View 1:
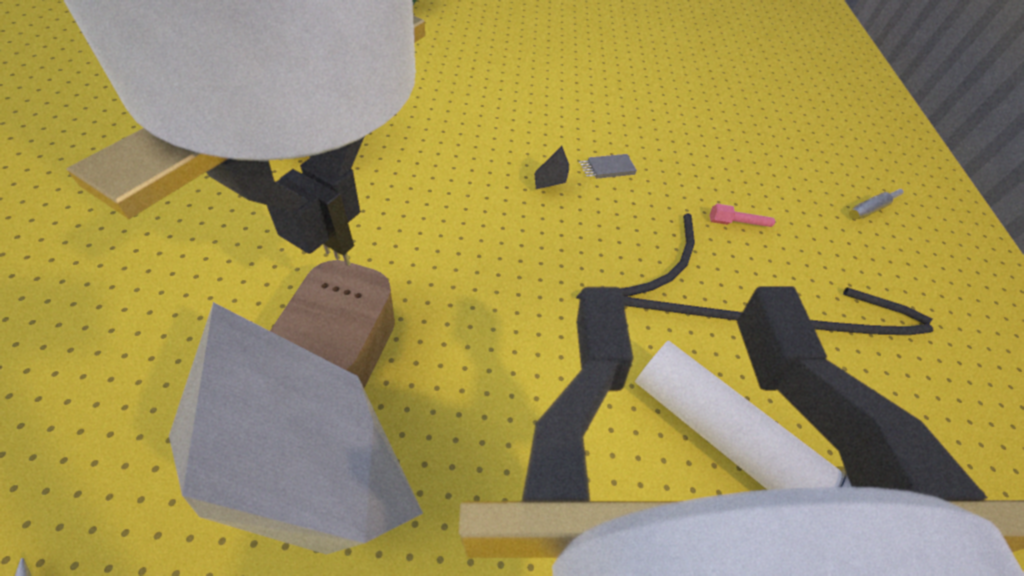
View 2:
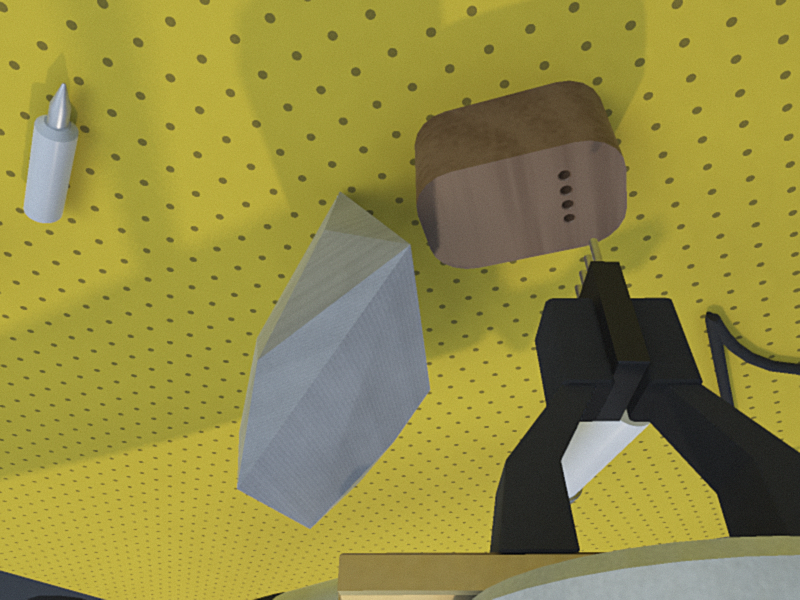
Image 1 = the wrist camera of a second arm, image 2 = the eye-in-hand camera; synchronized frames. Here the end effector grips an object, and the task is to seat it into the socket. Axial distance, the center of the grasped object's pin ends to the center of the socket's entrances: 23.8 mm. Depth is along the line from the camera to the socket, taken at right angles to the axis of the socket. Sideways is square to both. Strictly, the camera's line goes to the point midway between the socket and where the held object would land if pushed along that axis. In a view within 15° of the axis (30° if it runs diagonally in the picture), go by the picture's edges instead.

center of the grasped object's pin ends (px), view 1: (332, 254)
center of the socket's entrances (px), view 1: (341, 290)
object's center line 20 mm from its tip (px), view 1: (320, 219)
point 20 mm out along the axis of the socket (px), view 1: (333, 260)
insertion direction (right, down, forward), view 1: [-0.11, 0.58, 0.80]
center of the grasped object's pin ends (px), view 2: (585, 265)
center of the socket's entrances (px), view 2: (567, 197)
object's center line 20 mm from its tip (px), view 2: (602, 330)
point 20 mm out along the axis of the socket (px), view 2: (581, 252)
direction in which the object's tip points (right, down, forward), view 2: [0.02, -0.74, 0.67]
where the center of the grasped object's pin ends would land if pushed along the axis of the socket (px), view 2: (567, 198)
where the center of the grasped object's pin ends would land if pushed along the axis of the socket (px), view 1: (342, 290)

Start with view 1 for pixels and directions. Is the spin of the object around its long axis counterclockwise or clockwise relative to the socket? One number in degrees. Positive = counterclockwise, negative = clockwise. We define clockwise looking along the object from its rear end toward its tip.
-17

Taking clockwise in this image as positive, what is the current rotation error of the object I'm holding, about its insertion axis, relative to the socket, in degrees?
+17°

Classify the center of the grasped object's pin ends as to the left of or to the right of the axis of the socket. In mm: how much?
0.3 mm right
